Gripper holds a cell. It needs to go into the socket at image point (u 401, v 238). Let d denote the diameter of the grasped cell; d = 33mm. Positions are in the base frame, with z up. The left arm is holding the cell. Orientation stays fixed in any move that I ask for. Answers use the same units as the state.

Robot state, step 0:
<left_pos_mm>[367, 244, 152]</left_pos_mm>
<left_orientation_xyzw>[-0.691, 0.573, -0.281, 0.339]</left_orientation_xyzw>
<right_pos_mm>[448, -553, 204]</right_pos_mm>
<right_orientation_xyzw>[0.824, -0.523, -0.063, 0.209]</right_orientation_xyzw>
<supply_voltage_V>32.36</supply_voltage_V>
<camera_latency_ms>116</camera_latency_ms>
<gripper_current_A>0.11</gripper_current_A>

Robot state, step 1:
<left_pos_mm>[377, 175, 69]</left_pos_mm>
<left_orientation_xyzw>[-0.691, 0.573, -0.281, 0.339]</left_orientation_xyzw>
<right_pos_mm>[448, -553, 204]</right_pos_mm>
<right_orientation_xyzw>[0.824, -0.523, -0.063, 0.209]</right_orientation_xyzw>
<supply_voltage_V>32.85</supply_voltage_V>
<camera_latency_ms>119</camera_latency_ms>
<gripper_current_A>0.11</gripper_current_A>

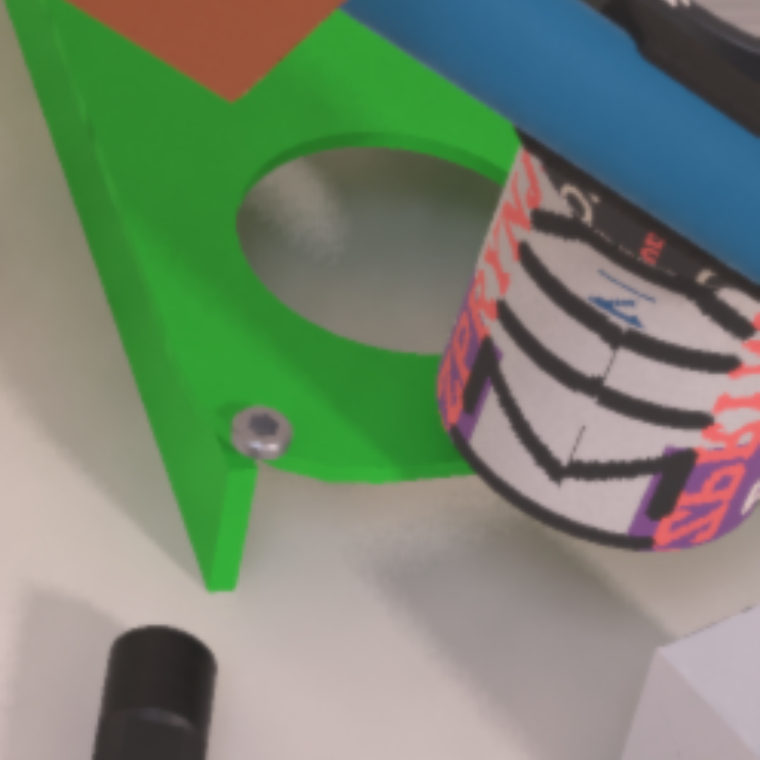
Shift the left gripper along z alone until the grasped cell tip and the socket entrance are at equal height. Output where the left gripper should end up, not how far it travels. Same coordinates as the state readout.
[377, 175, 63]
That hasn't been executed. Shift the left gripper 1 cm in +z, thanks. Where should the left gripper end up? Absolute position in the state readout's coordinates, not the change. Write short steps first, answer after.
Now at [377, 175, 69]
Move by [0, 0, 10]
x: 377 + 0 = 377
y: 175 + 0 = 175
z: 69 + 10 = 79
Answer: [377, 175, 79]
